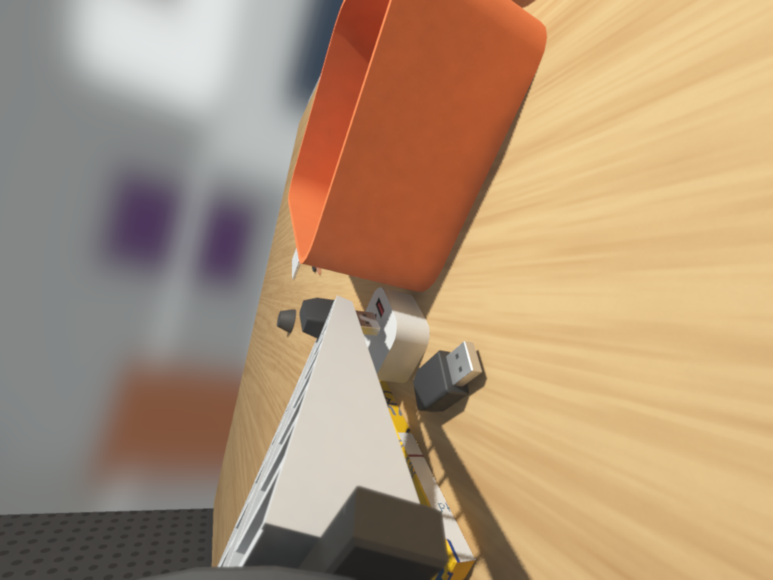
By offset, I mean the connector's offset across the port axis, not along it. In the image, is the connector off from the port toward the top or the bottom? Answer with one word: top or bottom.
bottom
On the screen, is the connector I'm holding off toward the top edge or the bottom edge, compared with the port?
bottom
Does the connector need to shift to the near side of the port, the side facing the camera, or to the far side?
far
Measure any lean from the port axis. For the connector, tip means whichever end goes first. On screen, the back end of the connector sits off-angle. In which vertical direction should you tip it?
Up
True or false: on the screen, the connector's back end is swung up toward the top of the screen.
False
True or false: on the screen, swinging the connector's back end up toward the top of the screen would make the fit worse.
False
